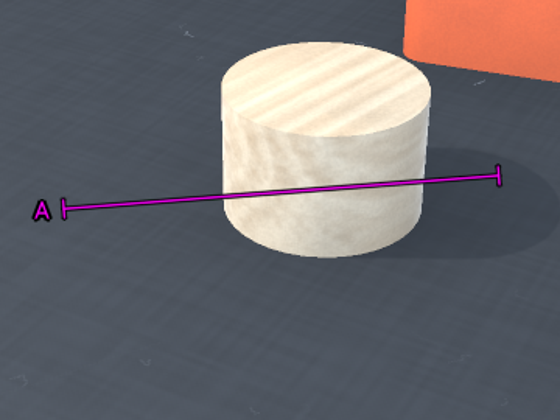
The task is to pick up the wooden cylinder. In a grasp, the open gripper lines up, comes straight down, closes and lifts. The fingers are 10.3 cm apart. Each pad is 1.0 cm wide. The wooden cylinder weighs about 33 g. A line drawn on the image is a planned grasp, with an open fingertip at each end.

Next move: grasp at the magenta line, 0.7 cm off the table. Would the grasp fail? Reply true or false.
false
